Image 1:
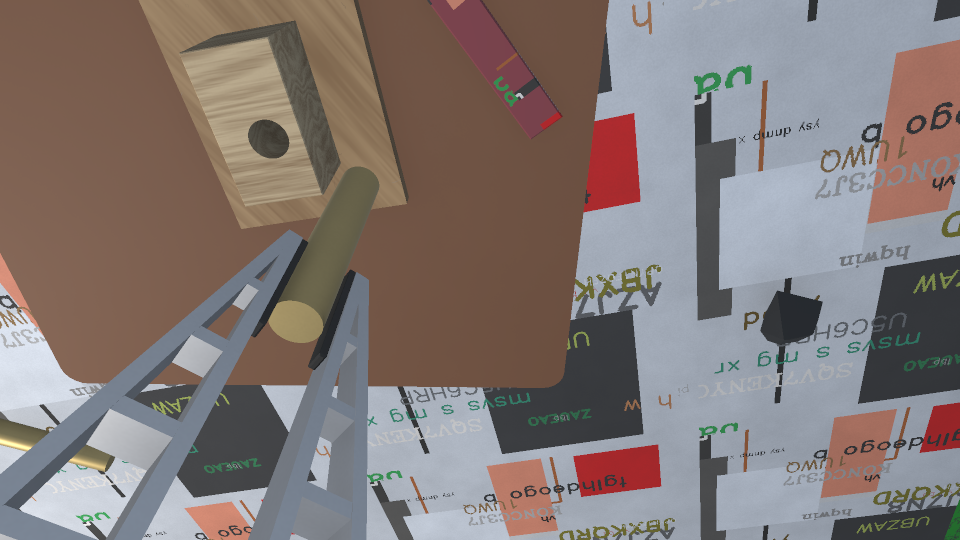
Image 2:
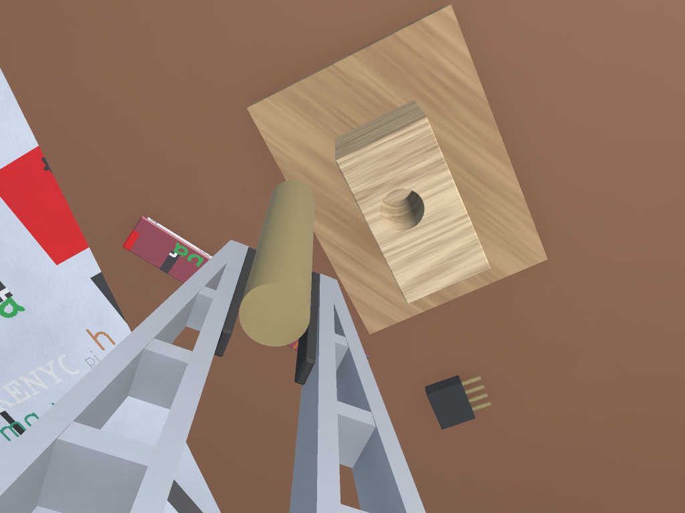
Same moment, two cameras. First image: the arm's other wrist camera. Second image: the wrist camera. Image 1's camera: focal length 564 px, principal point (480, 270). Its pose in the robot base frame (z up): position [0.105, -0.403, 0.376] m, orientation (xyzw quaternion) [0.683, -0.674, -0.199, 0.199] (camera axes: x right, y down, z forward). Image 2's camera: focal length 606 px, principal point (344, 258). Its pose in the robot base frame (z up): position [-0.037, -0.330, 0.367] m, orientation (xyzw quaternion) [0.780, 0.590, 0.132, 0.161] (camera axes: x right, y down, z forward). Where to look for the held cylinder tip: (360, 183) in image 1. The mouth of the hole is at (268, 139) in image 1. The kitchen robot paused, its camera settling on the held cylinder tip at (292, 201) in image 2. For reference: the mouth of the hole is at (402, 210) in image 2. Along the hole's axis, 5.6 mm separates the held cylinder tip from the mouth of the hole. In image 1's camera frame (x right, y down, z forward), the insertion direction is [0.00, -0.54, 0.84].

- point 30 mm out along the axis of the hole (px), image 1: (238, 172)
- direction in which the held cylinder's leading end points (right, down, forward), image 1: [0.03, -0.57, 0.82]
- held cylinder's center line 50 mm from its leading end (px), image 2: (283, 260)
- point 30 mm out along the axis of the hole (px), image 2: (413, 245)
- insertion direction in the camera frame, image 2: [-0.02, -0.41, 0.91]
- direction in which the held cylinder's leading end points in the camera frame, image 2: [-0.03, -0.37, 0.93]
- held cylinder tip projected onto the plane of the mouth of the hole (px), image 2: (293, 195)
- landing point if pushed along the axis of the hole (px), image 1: (363, 177)
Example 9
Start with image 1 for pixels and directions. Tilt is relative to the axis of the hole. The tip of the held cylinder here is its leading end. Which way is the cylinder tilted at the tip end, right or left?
Right
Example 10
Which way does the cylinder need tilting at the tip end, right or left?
Left
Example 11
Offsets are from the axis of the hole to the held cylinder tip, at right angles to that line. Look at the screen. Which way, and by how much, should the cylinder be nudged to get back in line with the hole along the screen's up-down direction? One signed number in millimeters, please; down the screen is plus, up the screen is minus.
-14.9 mm
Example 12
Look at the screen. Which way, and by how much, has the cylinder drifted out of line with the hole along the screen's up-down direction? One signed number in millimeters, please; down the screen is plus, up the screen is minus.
+14.9 mm
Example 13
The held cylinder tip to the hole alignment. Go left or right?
left
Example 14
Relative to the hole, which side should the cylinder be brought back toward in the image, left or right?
Left
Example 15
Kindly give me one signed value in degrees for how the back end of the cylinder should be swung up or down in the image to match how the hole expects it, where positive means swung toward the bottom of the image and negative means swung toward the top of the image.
-2°
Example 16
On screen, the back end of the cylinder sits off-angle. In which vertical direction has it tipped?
Down
